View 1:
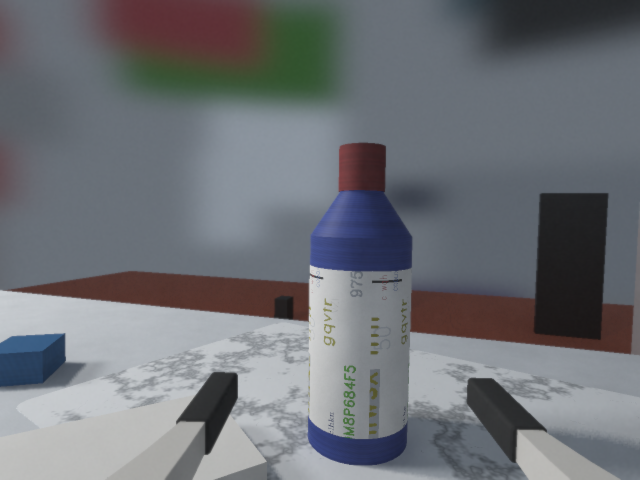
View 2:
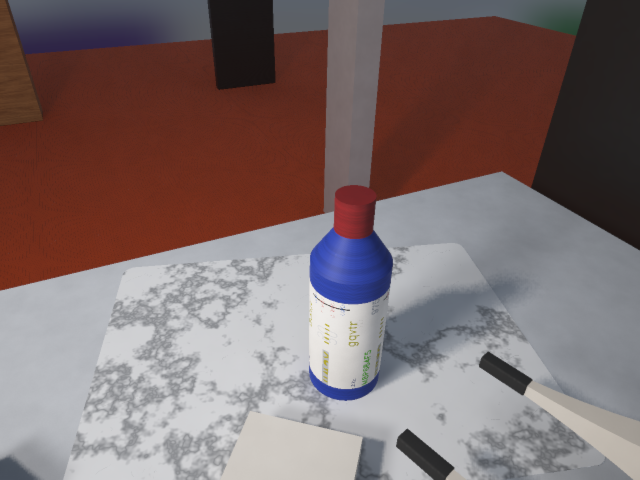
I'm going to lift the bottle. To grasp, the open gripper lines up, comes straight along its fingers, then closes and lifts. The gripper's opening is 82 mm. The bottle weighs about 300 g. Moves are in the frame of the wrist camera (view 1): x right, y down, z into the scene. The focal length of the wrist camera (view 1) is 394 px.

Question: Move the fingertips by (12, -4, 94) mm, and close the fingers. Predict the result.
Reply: It's held firmly, and lifts cleanly.
